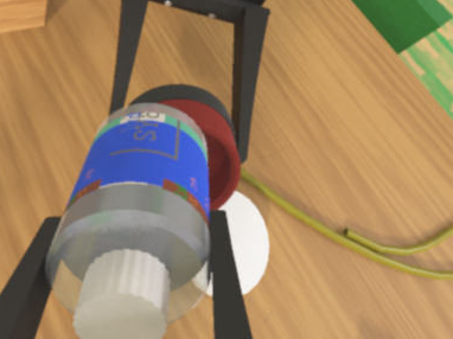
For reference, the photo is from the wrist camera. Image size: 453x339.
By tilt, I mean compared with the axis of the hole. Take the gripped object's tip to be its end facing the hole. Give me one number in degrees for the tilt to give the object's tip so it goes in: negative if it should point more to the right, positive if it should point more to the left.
+5°

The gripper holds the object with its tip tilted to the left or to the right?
The tip is tilted to the right.

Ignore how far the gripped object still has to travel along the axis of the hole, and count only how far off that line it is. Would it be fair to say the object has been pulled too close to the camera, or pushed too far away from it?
pulled

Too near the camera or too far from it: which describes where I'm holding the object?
Too near the camera.

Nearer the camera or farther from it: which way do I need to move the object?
Farther from it.

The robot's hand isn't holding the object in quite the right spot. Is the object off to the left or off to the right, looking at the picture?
It's off to the left.
